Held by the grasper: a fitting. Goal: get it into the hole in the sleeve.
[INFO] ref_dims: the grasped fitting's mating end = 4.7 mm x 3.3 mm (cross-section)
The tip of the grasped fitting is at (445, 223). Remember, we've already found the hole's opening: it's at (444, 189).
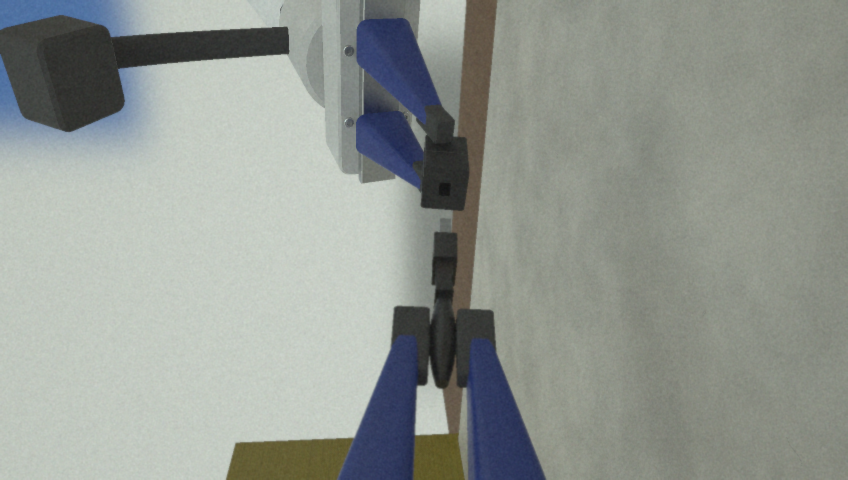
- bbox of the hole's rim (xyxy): [438, 182, 451, 196]
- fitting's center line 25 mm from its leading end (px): (443, 287)
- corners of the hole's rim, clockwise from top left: (439, 182), (451, 183), (449, 196), (438, 195)
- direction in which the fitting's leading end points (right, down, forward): [0.04, -0.72, 0.69]
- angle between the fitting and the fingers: 0.6°
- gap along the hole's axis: 25.5 mm
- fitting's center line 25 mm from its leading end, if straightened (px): (446, 278)
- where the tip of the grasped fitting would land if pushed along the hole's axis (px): (444, 179)
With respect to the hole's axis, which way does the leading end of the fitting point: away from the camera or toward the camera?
toward
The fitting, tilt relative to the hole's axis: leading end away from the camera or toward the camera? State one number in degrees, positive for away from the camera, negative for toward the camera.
-8.5
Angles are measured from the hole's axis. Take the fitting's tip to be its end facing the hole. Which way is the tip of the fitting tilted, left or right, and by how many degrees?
Right, 1.5 degrees
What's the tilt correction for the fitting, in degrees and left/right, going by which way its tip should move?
1.5° left
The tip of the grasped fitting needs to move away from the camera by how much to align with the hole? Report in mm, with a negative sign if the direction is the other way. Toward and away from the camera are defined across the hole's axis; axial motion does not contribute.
4.0
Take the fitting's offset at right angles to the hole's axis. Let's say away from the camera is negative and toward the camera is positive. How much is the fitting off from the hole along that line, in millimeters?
+4.0 mm
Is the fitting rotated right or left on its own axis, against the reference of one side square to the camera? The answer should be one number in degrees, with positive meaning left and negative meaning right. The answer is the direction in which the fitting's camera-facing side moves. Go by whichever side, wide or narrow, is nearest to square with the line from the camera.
-2.6
